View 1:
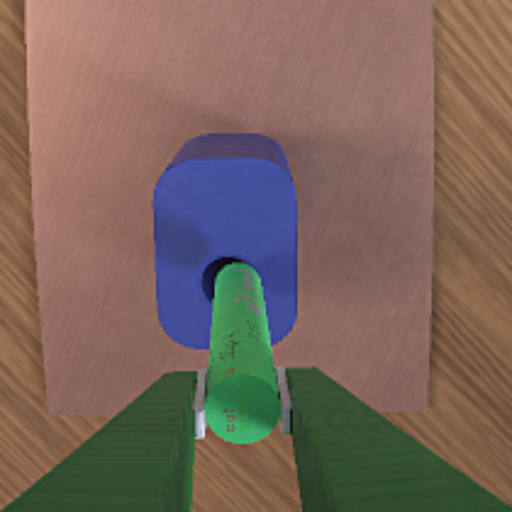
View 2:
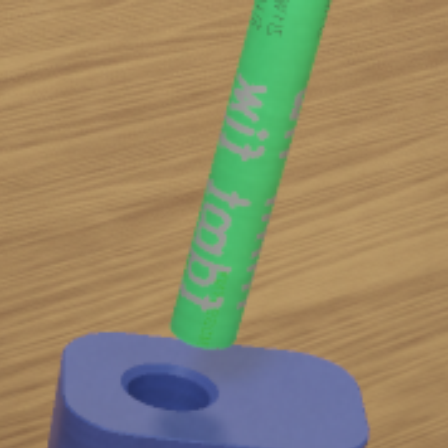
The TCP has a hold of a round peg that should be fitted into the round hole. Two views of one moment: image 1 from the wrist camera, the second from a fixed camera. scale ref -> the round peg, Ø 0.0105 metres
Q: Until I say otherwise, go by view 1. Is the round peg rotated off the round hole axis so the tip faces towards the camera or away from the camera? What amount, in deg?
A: 3.7° away

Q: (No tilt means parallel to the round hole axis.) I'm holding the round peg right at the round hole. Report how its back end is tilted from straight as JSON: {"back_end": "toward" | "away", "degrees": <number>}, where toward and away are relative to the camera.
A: {"back_end": "toward", "degrees": 3.7}

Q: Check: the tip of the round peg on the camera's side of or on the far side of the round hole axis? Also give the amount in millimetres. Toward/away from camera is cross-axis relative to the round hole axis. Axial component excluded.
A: 3.4 mm to the camera's side

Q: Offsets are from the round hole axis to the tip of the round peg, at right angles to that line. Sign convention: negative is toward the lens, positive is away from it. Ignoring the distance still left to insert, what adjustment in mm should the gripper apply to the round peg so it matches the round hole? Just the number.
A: 3.4

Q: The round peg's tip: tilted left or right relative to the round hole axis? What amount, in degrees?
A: 1.2° left
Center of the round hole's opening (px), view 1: (228, 284)
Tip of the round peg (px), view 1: (238, 285)
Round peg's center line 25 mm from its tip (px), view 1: (239, 312)
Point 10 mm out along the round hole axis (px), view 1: (226, 296)
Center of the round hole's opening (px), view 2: (169, 386)
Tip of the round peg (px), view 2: (202, 331)
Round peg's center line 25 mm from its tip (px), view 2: (242, 187)
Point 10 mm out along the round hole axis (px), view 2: (180, 331)
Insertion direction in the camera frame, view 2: [-0.07, 0.83, 0.56]
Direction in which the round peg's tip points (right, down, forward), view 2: [-0.13, 0.80, 0.58]
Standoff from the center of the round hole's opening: 11.6 mm
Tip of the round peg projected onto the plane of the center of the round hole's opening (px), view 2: (190, 396)
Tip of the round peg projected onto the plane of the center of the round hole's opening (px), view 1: (238, 271)

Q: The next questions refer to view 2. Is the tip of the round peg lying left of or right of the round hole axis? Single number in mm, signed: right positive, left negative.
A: +3.5
